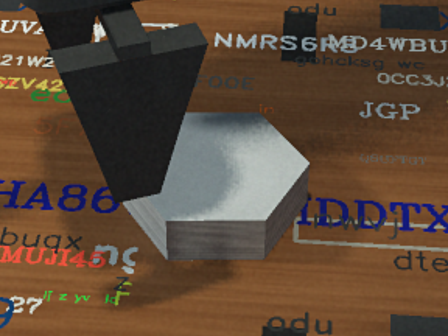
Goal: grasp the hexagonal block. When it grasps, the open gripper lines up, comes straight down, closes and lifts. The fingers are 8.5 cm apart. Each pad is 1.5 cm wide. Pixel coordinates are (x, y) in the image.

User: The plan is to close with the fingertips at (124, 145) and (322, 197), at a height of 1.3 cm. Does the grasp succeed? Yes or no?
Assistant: Yes
